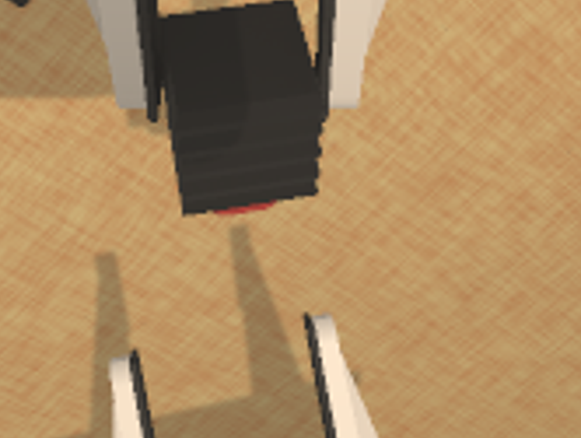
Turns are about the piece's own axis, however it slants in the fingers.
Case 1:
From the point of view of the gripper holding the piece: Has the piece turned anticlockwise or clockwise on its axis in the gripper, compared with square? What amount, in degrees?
11° anticlockwise

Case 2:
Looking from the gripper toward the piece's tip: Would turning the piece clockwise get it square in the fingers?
yes

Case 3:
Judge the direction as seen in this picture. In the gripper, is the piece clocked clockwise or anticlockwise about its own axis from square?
anticlockwise

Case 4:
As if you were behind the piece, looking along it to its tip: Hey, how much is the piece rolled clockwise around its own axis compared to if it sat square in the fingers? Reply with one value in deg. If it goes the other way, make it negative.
-11
